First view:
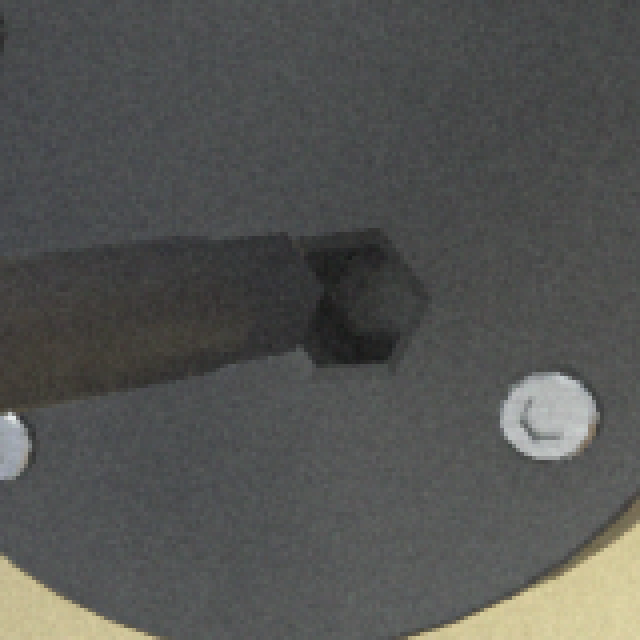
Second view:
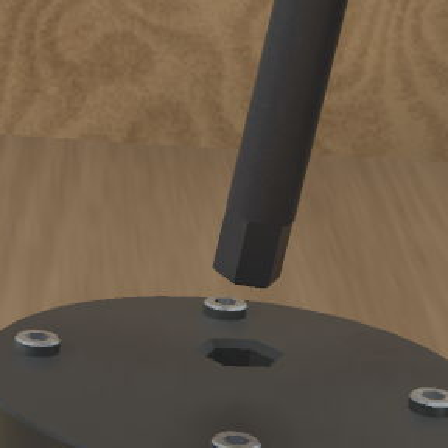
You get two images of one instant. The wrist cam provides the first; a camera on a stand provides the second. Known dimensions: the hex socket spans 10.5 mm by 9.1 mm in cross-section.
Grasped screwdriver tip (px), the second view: (245,275)
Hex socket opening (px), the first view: (341,306)
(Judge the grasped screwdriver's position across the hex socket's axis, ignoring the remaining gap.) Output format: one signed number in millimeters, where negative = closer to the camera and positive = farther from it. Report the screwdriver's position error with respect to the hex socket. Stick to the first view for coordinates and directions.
1.4
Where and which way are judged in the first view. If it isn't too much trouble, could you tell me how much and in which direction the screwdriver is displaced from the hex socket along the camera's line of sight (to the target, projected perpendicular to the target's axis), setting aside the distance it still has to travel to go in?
1.4 mm away from the camera
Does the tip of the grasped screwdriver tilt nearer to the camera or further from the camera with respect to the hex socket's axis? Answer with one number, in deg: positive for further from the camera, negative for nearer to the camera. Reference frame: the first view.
-8.4
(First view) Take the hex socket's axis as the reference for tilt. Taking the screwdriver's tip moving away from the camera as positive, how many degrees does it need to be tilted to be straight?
8.4°
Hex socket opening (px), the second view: (239,352)
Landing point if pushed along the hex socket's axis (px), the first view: (322,291)
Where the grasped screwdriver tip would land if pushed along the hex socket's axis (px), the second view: (238,356)
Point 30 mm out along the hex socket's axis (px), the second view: (255,151)
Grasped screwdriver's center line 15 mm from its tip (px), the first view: (146,312)
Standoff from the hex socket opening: 12.2 mm
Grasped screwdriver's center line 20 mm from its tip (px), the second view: (276,146)
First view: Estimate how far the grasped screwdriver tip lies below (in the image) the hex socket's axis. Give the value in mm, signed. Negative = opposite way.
-1.2
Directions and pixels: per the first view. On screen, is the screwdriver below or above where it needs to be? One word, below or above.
above
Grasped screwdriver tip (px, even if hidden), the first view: (262,293)
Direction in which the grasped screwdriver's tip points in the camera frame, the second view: [-0.16, 0.94, 0.30]
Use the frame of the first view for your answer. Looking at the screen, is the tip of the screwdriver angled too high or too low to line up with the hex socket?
Too high
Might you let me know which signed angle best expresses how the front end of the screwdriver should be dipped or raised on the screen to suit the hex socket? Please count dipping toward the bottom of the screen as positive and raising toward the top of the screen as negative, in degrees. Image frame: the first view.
+3.7°
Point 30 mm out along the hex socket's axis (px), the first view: (180,315)
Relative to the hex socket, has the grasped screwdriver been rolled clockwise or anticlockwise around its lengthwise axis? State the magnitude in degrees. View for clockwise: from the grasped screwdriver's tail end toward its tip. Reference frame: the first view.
1.3 deg clockwise
